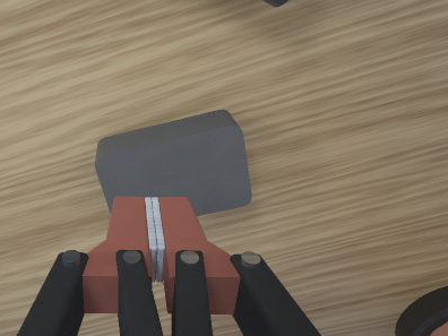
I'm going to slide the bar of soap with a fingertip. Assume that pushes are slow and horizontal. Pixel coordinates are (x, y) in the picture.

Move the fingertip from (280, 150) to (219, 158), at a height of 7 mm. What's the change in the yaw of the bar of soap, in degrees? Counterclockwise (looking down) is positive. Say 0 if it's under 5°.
0
